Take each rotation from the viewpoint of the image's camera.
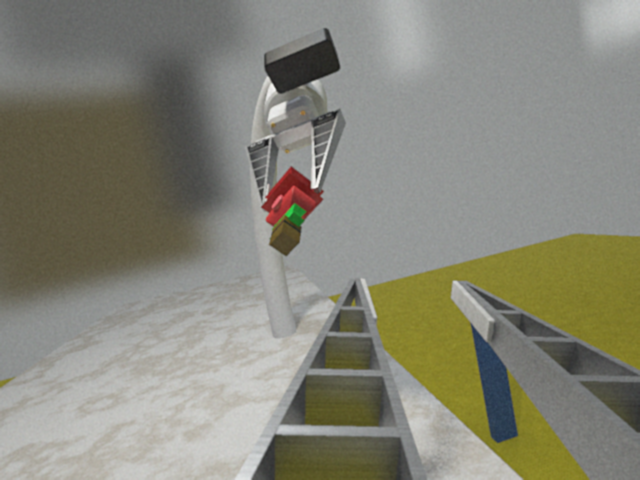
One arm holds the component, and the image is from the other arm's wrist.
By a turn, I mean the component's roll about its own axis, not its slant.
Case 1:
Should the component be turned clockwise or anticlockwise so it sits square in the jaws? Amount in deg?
Clockwise, 28 degrees
